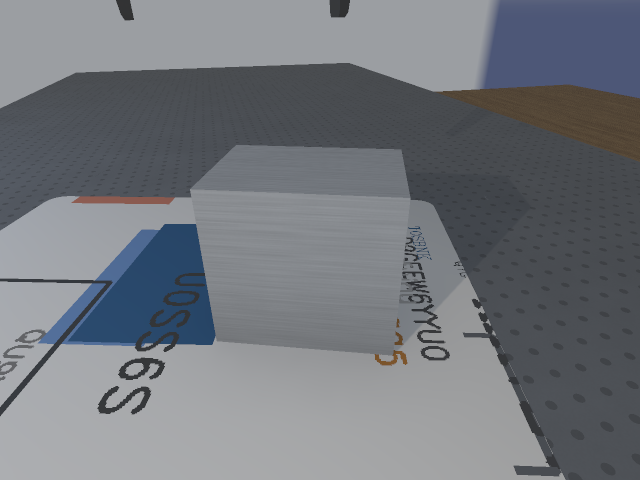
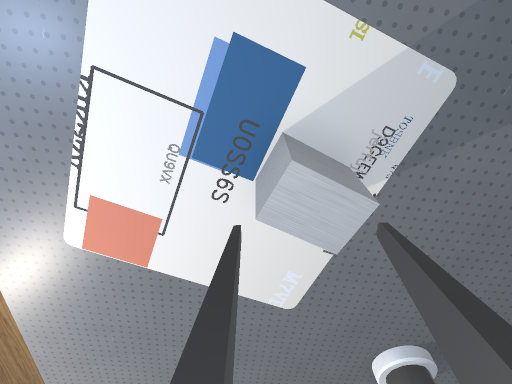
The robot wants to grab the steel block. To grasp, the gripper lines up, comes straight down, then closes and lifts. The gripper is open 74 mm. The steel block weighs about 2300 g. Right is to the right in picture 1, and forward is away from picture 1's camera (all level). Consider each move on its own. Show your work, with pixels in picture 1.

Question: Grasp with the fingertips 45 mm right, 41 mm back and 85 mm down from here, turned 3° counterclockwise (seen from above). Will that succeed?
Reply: Open fingertips: (273, 298) and (443, 251)
Their height above the table: 39 mm
Way in: clear.
The fingers overlap it by 33 mm from their tips.
They meet a corner or a slope.
That's too steep for friction to hold.
Answer: No.

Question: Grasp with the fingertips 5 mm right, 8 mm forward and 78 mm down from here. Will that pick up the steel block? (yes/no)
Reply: Open fingertips: (192, 217) and (342, 193)
Their height above the table: 45 mm
Way in: clear.
The fingers overlap it by 26 mm from their tips.
They meet a corner or a slope.
That's too steep for friction to hold.
Answer: no
